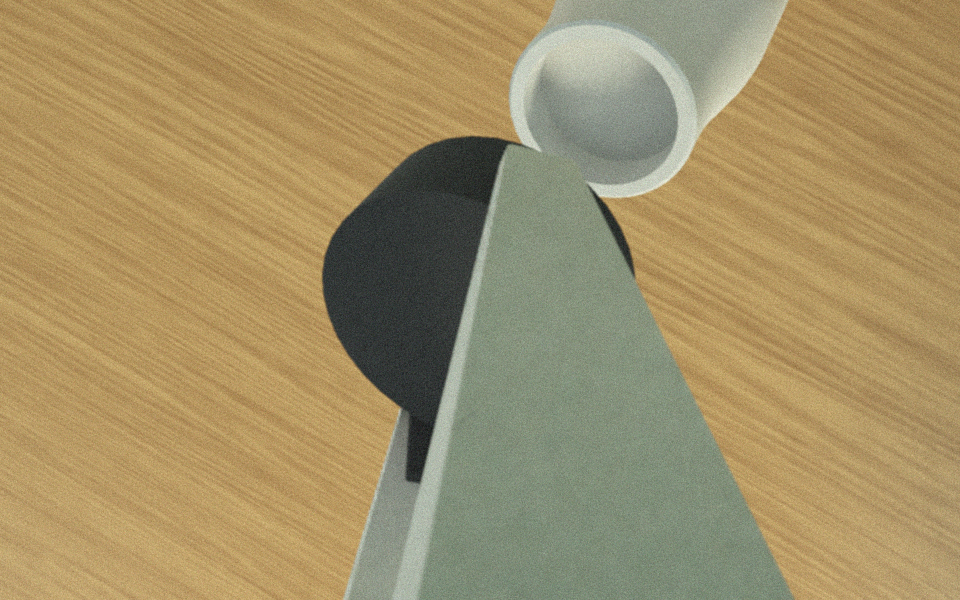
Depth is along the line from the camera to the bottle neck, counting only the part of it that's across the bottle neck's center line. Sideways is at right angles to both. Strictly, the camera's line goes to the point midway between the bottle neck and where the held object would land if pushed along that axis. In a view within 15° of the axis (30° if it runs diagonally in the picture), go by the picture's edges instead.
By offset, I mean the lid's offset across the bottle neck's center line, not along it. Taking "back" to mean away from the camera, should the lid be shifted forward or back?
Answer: forward

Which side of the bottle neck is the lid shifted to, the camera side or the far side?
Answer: The far side, 1.2 mm.

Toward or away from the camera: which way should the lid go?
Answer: Toward the camera

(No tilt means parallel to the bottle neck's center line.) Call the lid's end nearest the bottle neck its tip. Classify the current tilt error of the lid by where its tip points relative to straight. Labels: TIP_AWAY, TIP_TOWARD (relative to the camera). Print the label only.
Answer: TIP_AWAY

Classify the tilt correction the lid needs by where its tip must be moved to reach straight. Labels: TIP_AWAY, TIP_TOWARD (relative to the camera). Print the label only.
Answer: TIP_TOWARD
